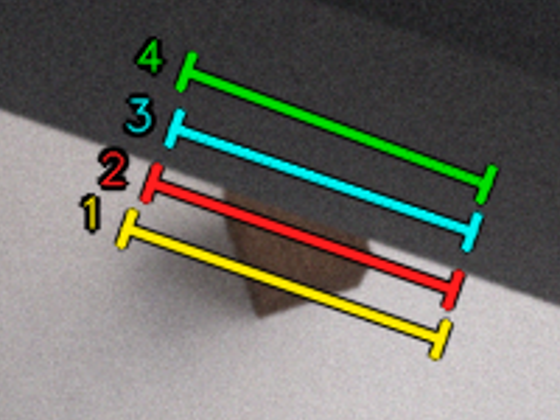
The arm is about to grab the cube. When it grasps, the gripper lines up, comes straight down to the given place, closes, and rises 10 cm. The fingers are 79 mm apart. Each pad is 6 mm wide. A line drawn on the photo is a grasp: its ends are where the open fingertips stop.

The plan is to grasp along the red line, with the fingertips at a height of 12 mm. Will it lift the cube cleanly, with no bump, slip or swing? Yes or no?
Yes
